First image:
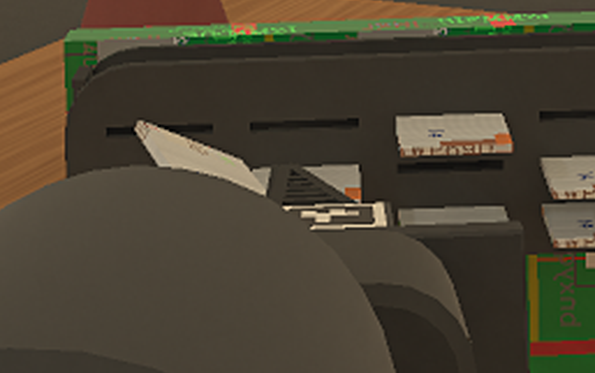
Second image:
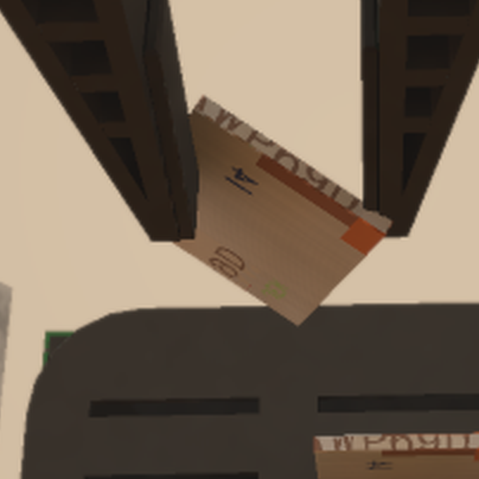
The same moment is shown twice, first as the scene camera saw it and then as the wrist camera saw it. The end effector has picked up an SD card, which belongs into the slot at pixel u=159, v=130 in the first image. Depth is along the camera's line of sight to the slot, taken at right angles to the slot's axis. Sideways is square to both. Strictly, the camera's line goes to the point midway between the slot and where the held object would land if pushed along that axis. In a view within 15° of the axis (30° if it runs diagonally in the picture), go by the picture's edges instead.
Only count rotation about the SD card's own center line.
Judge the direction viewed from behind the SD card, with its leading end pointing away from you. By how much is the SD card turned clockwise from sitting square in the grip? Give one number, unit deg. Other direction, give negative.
30
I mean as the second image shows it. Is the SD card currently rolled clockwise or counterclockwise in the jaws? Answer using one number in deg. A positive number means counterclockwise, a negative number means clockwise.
-30
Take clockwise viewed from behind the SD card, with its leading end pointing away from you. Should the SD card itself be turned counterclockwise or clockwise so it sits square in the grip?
Counterclockwise
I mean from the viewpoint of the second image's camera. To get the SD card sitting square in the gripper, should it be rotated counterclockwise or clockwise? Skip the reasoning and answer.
Counterclockwise
